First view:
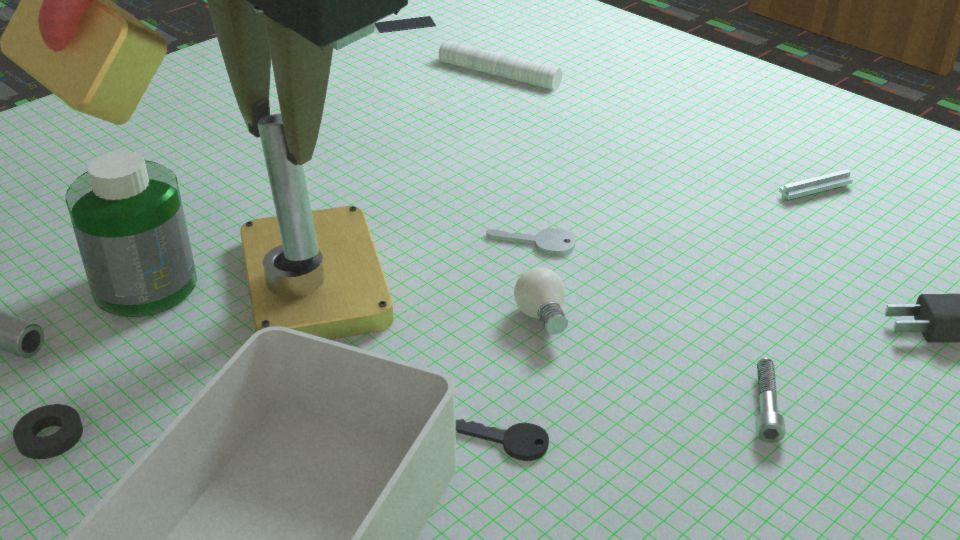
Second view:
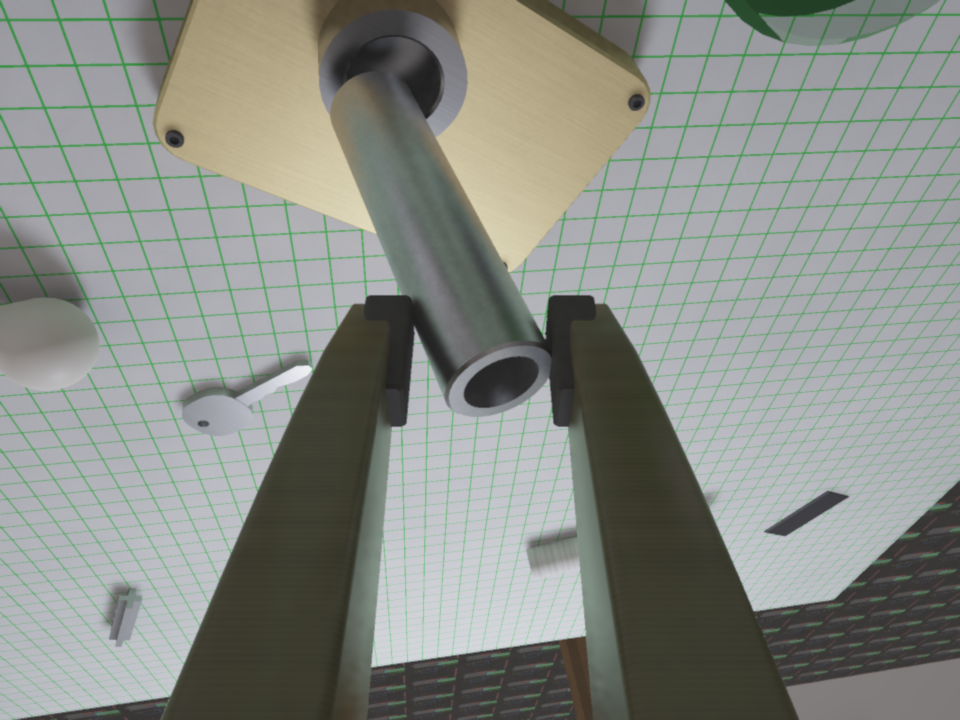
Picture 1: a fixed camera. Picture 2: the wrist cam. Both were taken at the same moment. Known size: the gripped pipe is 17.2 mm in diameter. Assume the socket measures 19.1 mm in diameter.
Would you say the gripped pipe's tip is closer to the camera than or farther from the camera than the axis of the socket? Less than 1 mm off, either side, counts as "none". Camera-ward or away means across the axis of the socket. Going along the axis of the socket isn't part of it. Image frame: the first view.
closer

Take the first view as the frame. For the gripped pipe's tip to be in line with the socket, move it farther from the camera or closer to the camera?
farther

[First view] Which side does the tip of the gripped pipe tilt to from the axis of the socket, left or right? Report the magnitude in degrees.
right, 4 deg

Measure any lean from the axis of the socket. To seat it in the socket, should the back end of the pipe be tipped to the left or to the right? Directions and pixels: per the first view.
right

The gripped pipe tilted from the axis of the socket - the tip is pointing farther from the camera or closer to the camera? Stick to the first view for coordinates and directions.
closer

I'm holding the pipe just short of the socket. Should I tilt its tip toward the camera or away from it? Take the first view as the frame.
Away from the camera.

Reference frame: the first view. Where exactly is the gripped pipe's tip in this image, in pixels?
(301, 253)

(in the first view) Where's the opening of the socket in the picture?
(292, 259)

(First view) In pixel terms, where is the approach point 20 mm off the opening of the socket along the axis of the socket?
(288, 226)

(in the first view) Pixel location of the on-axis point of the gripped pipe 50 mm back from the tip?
(283, 159)

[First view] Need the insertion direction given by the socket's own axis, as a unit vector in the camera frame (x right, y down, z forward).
[0.00, 0.80, 0.59]

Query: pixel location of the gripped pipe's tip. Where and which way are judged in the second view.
(372, 111)

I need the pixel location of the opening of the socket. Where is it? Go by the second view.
(394, 85)

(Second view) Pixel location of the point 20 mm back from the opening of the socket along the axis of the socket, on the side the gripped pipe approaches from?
(404, 139)

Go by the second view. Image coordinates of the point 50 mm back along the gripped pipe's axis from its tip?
(454, 284)

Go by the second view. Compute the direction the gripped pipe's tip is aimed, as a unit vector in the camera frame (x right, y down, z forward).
[-0.35, -0.75, 0.56]

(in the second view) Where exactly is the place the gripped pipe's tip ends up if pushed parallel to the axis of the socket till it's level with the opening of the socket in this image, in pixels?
(371, 98)

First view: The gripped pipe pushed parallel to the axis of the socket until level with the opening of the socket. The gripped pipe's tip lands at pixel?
(302, 261)

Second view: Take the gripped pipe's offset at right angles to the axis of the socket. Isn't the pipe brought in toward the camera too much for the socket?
No

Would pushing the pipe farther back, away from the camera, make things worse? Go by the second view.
Yes
